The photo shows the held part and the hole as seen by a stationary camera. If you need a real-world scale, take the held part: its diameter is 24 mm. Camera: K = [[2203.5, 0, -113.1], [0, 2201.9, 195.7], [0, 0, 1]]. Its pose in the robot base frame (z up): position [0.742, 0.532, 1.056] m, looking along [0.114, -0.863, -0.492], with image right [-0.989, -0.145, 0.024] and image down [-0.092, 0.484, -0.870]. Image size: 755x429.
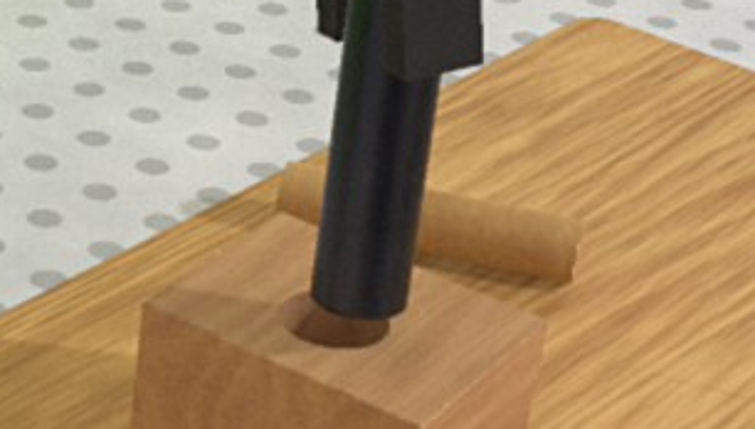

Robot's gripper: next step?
Swing the held part's back end 11° toward the viewer, pivoting on its tip. Move the held part 5.2 mm to the left and 7.8 mm away from the viewer. Then slide it straight in.
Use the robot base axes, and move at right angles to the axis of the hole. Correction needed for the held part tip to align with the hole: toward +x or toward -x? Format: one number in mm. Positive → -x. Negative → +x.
-4.3
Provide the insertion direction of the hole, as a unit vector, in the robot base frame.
[0.00, 0.00, -1.00]
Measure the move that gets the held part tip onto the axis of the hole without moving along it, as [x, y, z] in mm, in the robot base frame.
[4.3, -8.3, 0.0]
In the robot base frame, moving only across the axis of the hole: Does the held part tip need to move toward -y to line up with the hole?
Yes
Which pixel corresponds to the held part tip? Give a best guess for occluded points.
(357, 304)
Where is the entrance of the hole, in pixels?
(333, 318)
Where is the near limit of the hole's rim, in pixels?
(329, 348)
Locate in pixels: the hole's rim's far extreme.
(338, 290)
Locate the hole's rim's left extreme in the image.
(278, 310)
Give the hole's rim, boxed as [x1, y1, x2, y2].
[278, 289, 389, 349]
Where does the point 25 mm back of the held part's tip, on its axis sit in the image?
(370, 209)
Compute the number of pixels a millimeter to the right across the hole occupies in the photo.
4.0
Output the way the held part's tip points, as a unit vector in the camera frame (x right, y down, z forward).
[-0.06, 0.95, 0.32]
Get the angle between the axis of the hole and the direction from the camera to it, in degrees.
58
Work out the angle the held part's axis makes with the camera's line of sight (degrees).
70
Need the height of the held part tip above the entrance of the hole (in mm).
10.0
